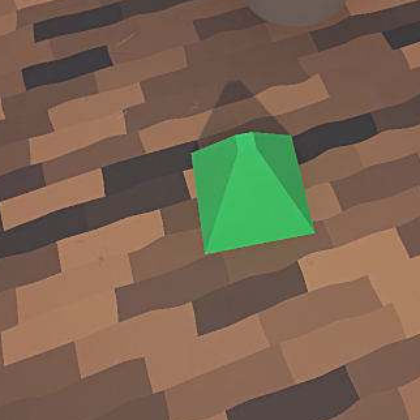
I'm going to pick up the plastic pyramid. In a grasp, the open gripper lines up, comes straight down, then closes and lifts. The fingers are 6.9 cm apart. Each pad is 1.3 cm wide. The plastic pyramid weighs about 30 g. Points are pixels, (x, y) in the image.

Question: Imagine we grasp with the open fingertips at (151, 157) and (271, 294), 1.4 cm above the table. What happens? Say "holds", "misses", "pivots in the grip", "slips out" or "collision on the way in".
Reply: slips out
